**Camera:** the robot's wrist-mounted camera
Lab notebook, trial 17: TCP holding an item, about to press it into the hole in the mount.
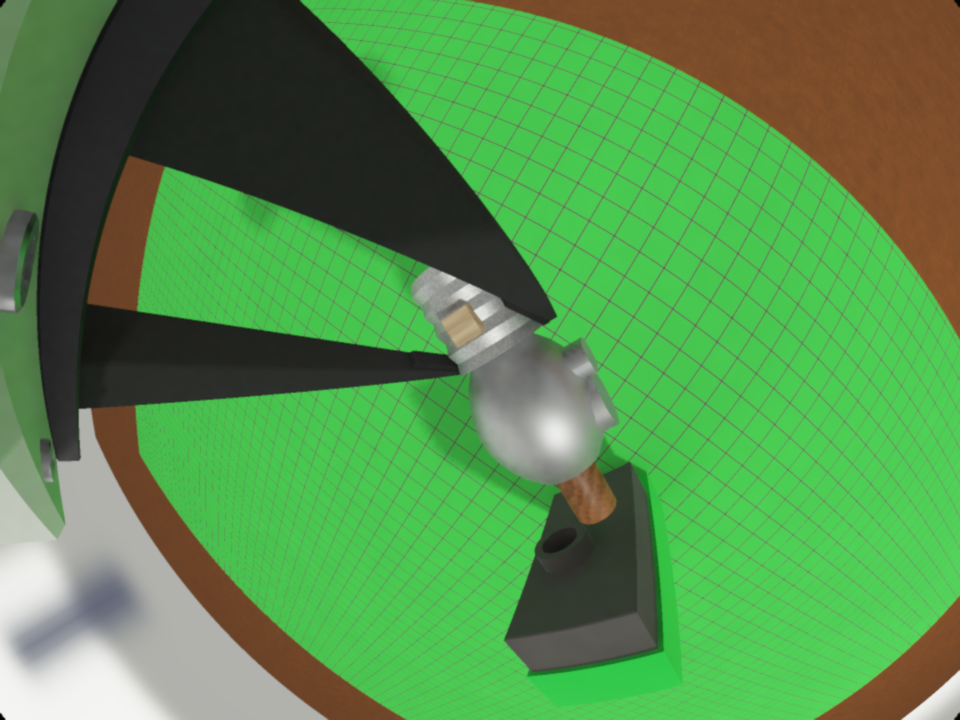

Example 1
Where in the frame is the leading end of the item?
(597, 510)
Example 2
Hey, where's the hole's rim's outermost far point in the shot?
(555, 531)
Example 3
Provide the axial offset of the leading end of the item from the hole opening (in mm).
17 mm
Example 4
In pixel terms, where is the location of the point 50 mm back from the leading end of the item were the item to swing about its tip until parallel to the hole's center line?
(524, 383)
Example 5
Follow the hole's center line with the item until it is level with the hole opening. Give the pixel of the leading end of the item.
(617, 544)
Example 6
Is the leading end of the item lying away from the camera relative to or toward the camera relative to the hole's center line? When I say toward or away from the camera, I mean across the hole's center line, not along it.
Toward
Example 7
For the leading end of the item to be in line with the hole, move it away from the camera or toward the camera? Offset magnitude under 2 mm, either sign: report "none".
Away
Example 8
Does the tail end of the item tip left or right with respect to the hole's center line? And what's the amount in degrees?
Left, 1°
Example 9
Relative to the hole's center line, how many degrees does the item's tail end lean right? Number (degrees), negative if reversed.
-1
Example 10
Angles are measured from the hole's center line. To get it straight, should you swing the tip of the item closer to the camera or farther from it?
closer
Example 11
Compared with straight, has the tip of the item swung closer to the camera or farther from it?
farther
